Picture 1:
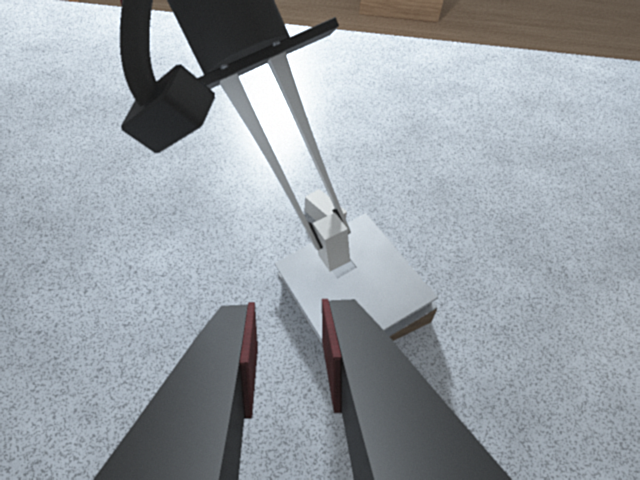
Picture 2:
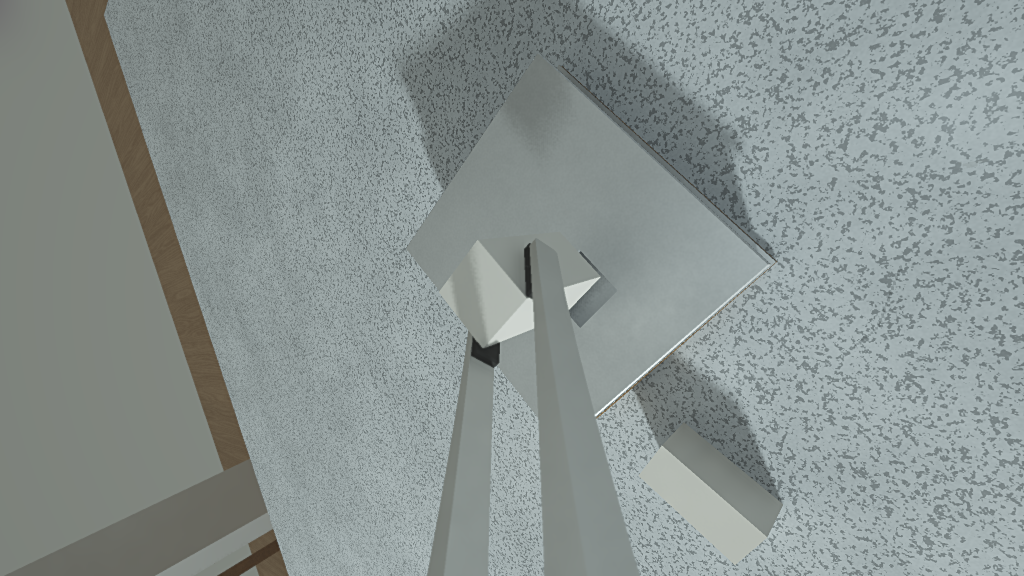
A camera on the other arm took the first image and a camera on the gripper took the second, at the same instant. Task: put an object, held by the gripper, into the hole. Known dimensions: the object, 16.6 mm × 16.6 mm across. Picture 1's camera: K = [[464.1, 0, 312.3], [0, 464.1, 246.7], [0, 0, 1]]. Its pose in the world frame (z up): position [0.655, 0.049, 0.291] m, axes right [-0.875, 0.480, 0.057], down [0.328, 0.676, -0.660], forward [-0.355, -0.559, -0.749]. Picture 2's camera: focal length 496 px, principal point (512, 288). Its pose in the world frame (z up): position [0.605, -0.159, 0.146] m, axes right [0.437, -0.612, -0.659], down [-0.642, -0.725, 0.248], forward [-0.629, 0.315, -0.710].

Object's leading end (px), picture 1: (334, 258)
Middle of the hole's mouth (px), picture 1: (341, 264)
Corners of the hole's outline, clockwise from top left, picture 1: (325, 262), (345, 251), (357, 267), (337, 278)
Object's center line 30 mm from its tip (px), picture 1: (330, 231)
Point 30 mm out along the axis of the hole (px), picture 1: (336, 241)
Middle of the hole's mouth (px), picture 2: (579, 289)
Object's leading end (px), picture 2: (560, 275)
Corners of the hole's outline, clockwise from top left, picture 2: (579, 249), (617, 290), (580, 328), (545, 287)
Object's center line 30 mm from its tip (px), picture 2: (496, 291)
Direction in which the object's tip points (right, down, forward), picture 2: [0.56, -0.14, 0.82]
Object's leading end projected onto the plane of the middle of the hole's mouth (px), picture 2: (585, 271)
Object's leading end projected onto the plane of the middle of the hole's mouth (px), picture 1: (336, 270)
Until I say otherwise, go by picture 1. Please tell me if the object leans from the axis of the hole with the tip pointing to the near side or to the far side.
Near side
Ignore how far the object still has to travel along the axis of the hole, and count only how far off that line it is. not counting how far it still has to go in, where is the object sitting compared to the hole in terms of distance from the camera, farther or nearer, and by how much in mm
nearer, 4.2 mm
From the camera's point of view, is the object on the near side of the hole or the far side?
The near side.
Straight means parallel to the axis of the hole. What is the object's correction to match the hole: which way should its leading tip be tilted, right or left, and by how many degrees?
Right, 2 degrees
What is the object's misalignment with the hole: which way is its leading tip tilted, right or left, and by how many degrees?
Left, 2 degrees
